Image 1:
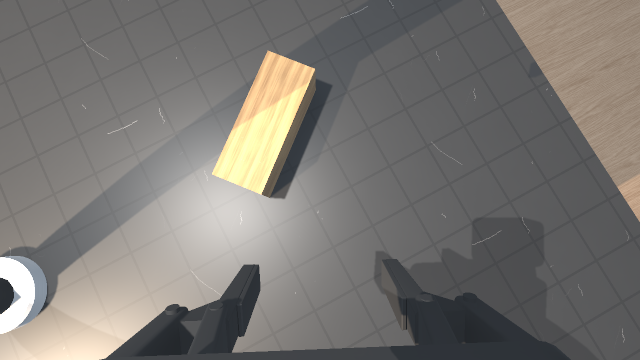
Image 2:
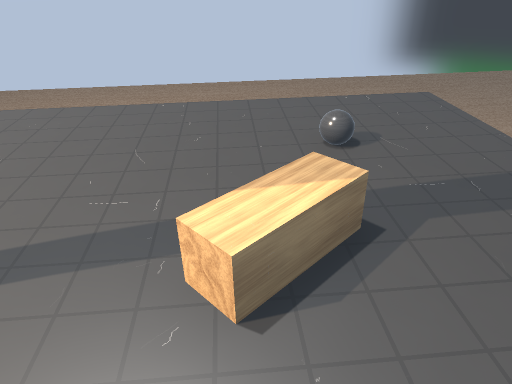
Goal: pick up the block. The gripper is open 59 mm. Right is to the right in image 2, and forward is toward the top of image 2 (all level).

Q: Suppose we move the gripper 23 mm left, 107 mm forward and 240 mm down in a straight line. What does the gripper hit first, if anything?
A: The block
